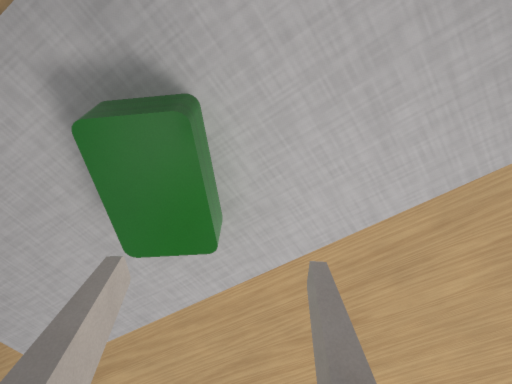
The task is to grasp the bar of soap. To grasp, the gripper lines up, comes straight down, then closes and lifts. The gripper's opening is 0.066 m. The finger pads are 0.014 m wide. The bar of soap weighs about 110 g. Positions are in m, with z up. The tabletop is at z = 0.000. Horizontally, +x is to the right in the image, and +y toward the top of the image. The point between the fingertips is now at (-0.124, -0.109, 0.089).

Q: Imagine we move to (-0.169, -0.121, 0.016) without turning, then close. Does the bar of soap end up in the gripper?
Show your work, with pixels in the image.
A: Open fingertips: (100, 184) and (214, 187)
Their height above the table: 0.016 m
Way in: clear.
The fingers overlap it by 0.011 m from their tips.
Width at the pads: 0.060 m
Once gripped, the pads press on it about 5° from head-on.
Weight: about 110 g
Center of mass: (159, 182), 0.001 m horizontally from the middle of where it's gripped
The pads can hold that.
Answer: Yes.

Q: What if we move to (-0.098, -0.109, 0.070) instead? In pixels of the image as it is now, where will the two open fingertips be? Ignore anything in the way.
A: (206, 233) and (367, 237)

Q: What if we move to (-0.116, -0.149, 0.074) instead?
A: (173, 302) and (313, 306)

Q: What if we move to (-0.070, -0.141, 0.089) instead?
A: (273, 323) and (433, 328)

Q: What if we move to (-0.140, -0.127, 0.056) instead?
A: (127, 241) and (264, 245)
